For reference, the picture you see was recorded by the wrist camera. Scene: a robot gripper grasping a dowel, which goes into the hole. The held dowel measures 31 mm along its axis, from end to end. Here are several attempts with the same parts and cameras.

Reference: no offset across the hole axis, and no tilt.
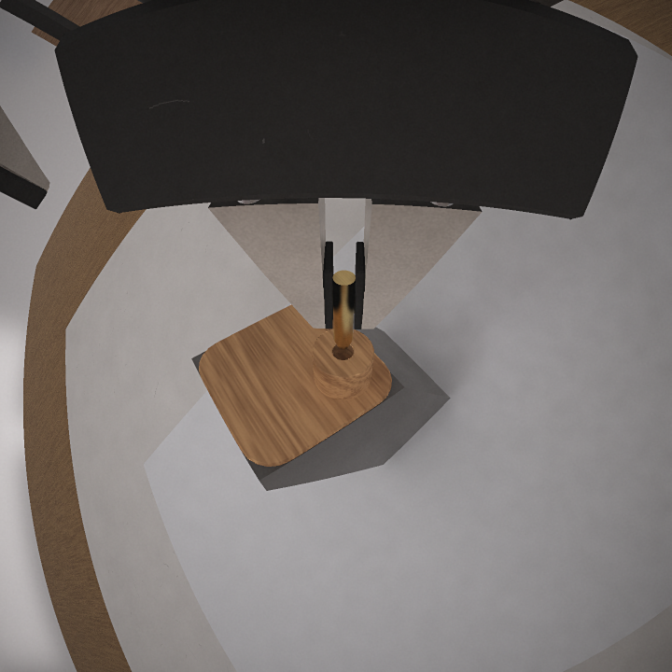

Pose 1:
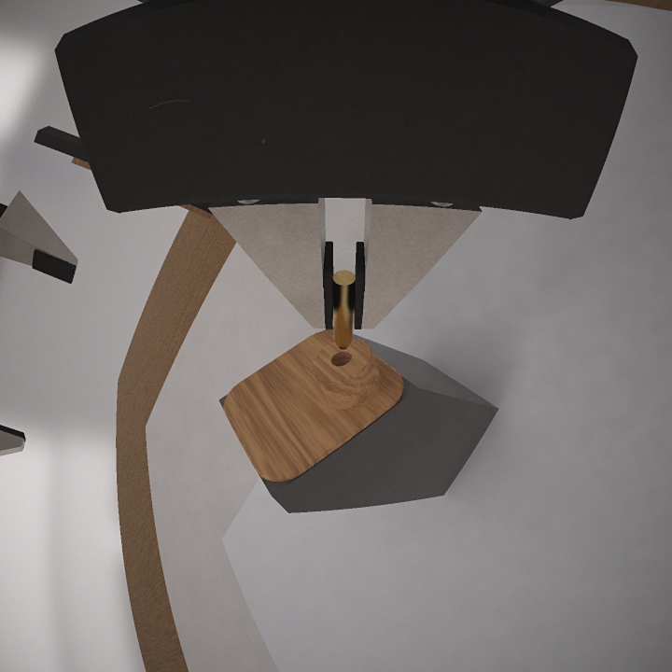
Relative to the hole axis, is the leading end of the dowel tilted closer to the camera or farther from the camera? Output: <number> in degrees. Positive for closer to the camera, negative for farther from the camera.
-17

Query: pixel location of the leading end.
(343, 345)

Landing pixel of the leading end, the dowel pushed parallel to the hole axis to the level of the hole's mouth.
(347, 356)

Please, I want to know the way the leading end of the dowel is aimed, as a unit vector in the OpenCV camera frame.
[0.01, 0.63, 0.78]

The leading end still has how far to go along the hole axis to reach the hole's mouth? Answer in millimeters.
5 mm

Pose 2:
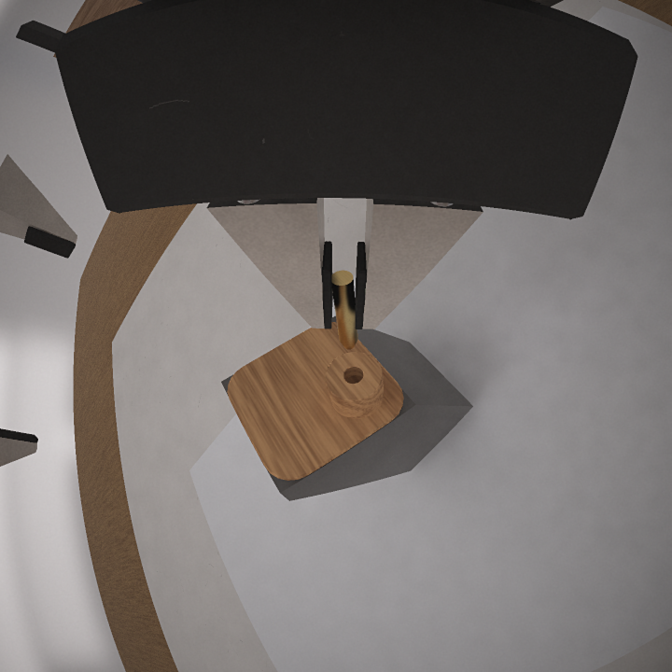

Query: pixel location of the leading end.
(349, 345)

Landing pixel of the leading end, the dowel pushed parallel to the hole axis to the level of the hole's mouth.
(354, 371)

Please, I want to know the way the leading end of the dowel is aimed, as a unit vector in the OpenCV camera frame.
[0.09, 0.62, 0.78]

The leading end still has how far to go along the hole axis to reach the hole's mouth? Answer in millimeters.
17 mm

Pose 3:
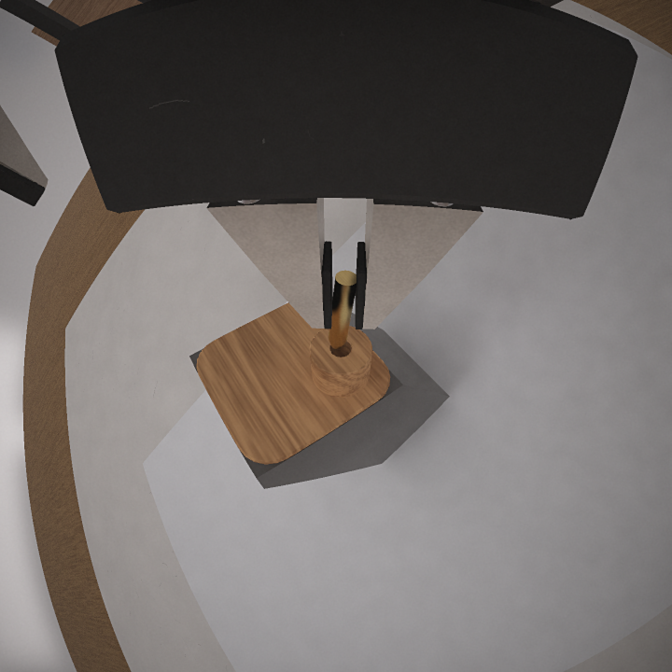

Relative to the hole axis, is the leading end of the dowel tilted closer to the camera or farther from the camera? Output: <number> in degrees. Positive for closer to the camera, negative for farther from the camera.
0

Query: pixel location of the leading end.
(336, 344)

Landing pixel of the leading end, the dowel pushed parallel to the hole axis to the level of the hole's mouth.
(336, 348)

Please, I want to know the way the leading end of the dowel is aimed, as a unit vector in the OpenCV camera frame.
[-0.09, 0.62, 0.78]

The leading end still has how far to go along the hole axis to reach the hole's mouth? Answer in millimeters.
2 mm

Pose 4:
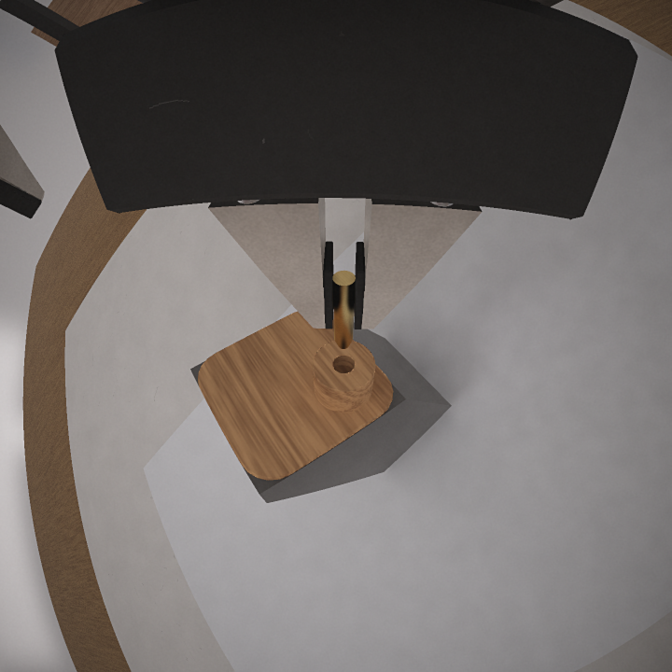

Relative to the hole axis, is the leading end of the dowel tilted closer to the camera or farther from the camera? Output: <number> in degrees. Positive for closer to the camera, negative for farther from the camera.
-1

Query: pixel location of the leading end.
(343, 344)

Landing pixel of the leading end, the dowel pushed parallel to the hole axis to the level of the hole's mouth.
(343, 352)

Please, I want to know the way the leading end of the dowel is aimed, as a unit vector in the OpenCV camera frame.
[0.01, 0.62, 0.78]

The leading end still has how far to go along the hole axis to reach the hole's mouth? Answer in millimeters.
4 mm

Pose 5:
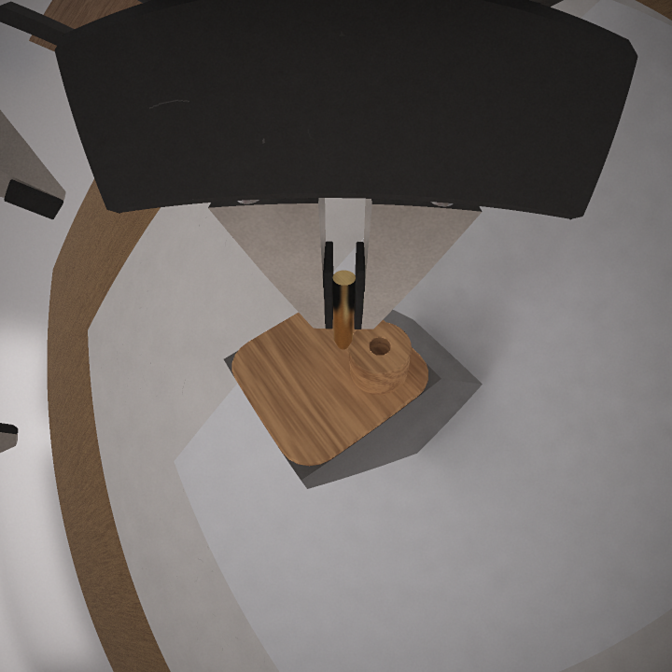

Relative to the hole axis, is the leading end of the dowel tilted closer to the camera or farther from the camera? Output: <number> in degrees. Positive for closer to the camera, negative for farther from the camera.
2

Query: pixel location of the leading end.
(343, 345)

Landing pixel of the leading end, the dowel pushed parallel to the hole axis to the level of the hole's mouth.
(343, 347)

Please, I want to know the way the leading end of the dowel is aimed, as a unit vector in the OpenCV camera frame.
[0.01, 0.63, 0.78]

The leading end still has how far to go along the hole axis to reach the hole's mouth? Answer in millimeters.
2 mm

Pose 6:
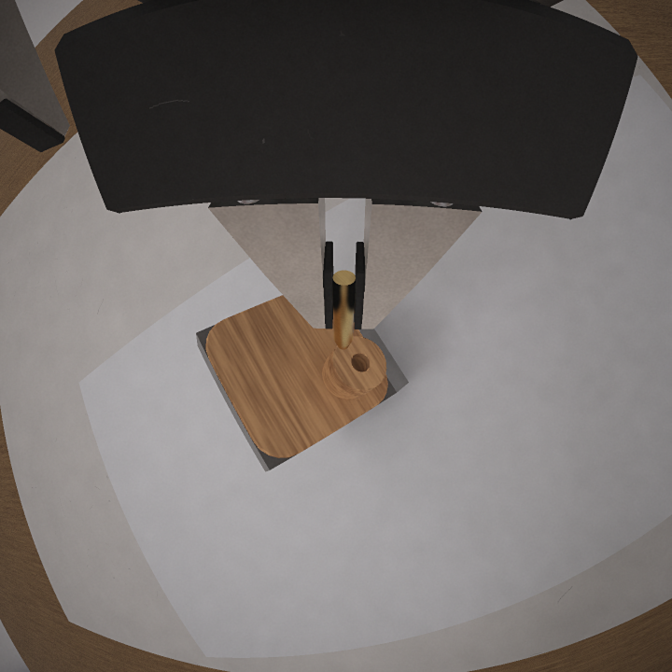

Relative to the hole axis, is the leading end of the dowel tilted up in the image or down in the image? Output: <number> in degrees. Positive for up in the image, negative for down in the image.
-14

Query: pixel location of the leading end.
(343, 345)

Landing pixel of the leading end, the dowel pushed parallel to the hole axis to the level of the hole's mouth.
(332, 357)

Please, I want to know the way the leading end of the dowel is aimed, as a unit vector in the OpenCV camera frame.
[0.01, 0.63, 0.78]

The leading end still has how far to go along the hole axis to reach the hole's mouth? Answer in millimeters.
12 mm

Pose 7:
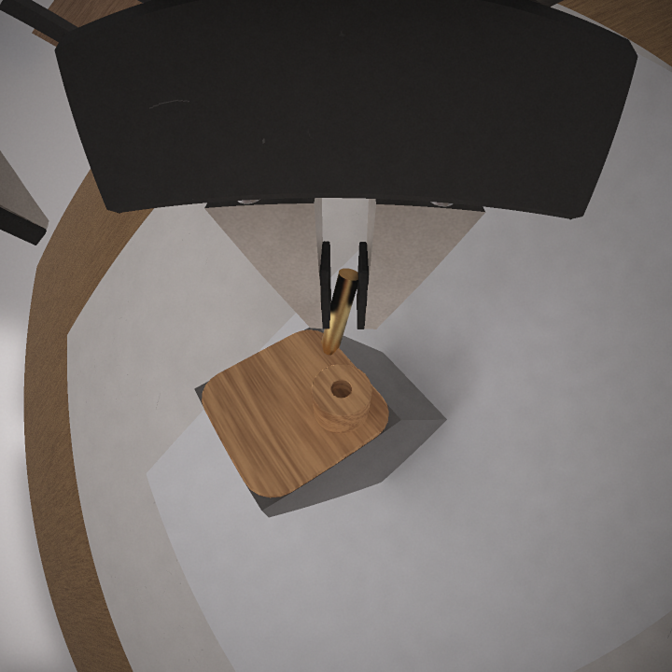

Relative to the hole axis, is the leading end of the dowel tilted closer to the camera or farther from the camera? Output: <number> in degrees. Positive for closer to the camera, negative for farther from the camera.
9

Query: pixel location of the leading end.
(328, 350)

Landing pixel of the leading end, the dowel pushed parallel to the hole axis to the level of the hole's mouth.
(329, 375)

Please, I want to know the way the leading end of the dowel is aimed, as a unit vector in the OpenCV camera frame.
[-0.20, 0.73, 0.65]

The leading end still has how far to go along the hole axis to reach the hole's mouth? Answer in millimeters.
15 mm
